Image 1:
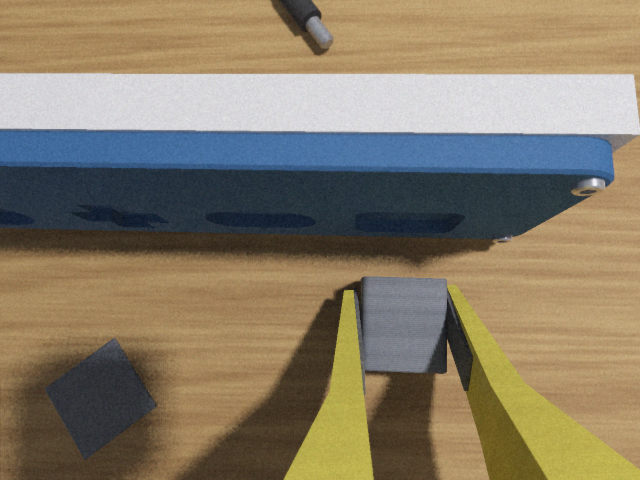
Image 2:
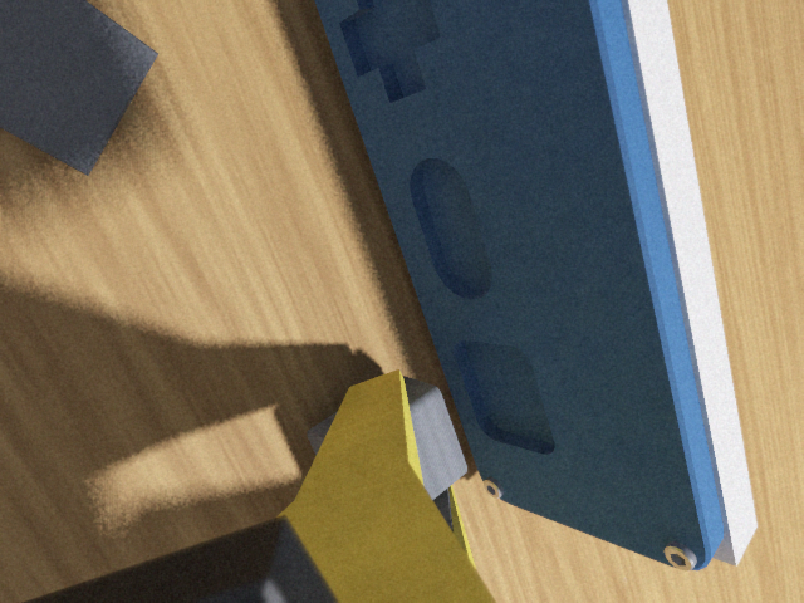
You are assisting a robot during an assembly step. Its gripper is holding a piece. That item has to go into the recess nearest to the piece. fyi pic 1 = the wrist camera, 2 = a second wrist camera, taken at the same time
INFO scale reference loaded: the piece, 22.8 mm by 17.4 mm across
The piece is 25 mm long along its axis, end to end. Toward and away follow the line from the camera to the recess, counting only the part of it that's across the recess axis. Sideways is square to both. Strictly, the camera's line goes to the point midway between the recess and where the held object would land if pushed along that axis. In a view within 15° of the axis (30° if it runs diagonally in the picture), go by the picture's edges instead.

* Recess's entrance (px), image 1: [406, 223]
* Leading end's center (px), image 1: [401, 278]
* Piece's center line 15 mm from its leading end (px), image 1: [400, 331]
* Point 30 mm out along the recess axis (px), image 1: [406, 337]
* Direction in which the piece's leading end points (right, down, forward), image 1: [0.03, -0.99, 0.11]
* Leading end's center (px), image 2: [430, 421]
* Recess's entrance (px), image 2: [502, 396]
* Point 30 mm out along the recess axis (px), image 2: [410, 478]
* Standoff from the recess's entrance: 13.6 mm
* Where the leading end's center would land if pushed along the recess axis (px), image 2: [468, 389]
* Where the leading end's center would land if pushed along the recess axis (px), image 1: [401, 231]
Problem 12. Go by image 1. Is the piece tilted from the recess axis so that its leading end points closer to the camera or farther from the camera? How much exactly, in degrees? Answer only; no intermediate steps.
5° closer
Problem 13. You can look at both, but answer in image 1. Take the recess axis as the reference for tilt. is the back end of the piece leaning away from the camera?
yes
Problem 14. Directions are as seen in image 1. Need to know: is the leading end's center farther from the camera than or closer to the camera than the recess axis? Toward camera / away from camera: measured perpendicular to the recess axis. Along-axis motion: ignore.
Farther
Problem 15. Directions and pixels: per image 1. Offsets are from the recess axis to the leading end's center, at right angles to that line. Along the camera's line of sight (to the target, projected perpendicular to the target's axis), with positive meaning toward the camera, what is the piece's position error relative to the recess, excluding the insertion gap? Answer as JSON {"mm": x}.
{"mm": -10.2}
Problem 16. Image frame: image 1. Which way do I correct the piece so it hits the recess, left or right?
right
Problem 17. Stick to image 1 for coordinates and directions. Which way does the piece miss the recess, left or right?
left
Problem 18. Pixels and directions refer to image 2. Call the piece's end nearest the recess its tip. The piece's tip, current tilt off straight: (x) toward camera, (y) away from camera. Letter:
x
